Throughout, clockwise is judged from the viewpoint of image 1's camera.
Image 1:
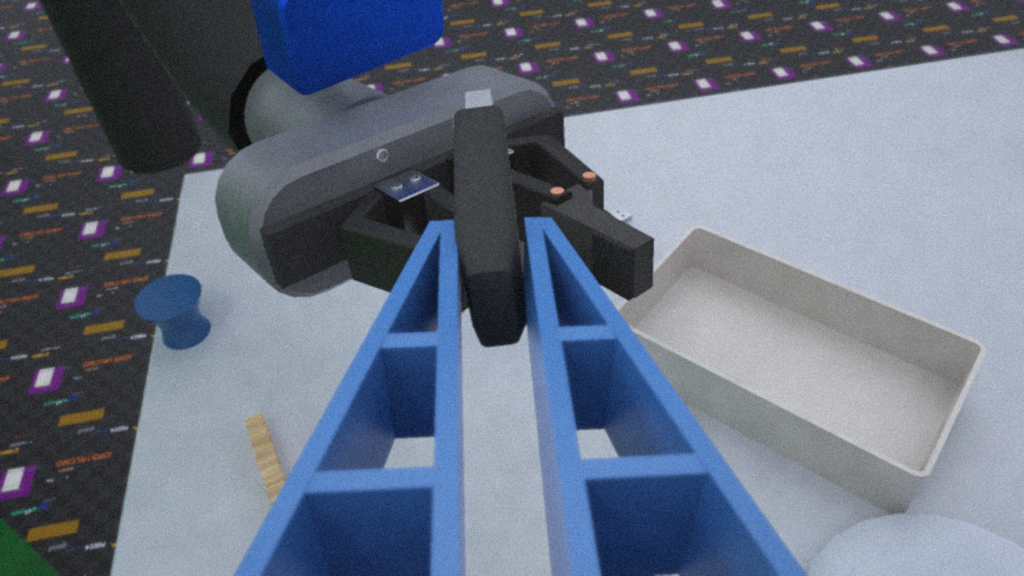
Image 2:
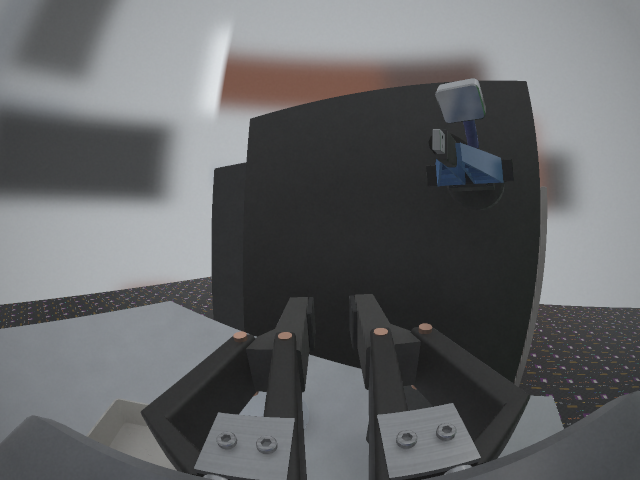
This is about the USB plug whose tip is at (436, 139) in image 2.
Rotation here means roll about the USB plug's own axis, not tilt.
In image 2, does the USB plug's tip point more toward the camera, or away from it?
Toward

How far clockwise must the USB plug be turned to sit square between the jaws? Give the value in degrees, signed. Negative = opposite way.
7

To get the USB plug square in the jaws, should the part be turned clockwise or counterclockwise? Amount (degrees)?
7° clockwise
